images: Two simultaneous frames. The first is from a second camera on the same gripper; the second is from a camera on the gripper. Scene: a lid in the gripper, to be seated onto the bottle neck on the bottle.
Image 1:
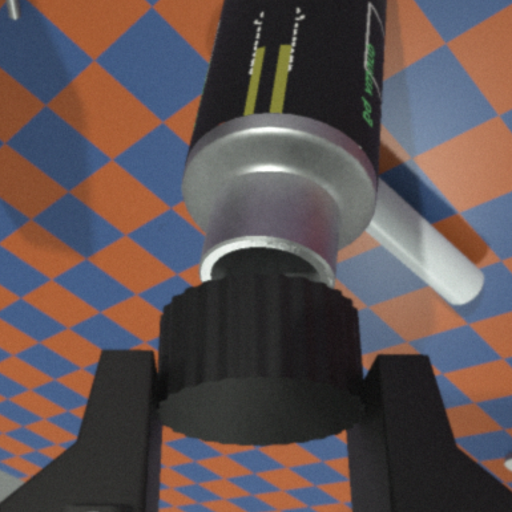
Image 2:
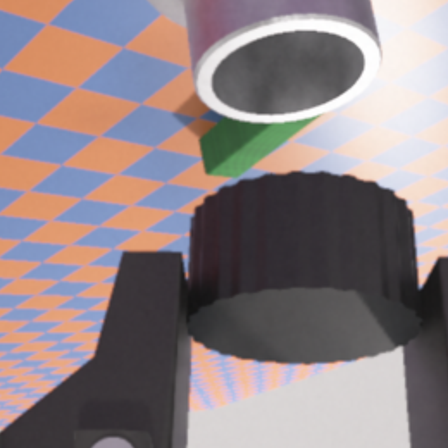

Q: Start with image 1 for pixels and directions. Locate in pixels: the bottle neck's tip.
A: (265,281)

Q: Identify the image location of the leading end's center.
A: (258,323)

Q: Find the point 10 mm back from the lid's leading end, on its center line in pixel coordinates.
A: (259,389)

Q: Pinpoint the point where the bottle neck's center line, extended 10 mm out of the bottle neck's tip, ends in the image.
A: (258,333)

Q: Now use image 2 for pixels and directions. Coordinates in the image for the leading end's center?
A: (301,226)

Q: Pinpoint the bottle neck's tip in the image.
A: (288,76)

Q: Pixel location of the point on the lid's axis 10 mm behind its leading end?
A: (302,301)

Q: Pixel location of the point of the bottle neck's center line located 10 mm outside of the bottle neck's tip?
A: (301,151)

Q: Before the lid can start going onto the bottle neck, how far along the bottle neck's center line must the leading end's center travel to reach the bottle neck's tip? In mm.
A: 15 mm

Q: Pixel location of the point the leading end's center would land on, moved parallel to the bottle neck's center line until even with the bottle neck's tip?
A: (284,121)

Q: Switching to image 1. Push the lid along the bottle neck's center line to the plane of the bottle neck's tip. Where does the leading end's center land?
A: (270,240)

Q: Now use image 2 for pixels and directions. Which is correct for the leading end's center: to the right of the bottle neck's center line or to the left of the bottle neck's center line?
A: Left

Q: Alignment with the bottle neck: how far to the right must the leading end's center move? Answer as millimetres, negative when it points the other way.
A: 1

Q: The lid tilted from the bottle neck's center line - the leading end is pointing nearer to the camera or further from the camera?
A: Further

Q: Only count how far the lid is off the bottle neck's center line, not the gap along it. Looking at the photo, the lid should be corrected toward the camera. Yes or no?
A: Yes
